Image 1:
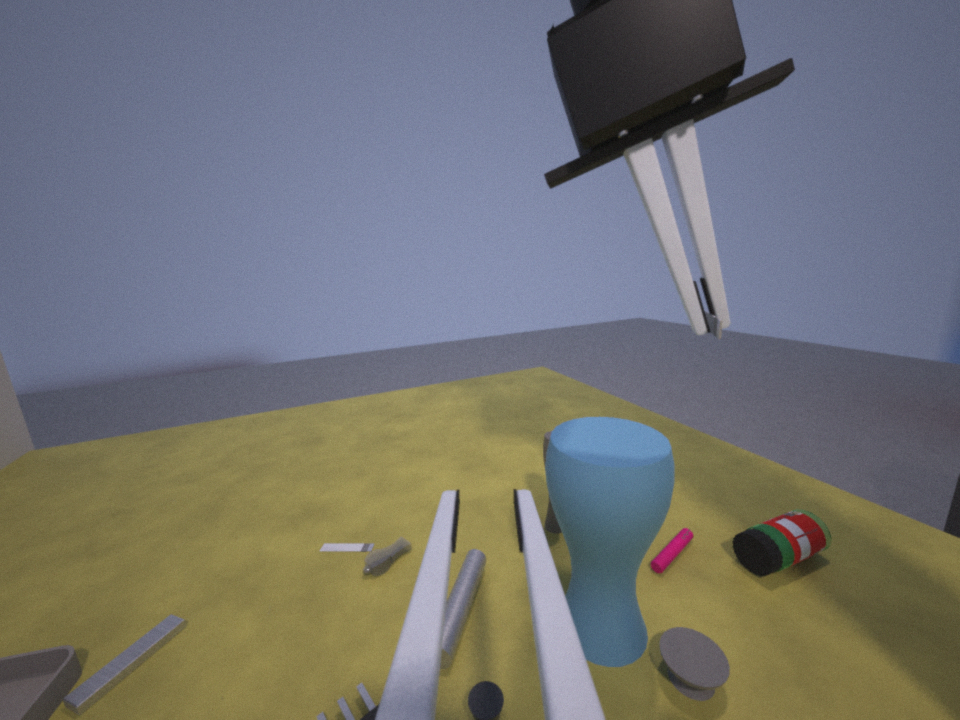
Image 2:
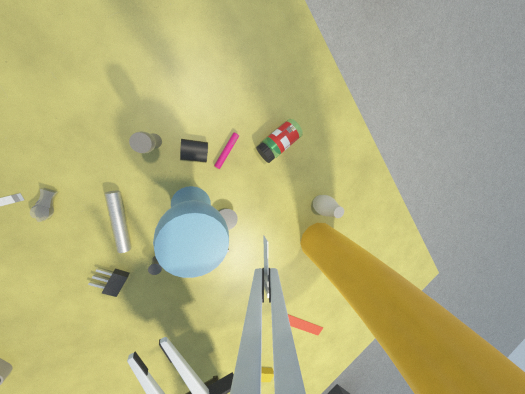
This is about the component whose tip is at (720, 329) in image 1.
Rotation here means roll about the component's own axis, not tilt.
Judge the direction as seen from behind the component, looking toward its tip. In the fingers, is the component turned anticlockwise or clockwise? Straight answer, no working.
anticlockwise
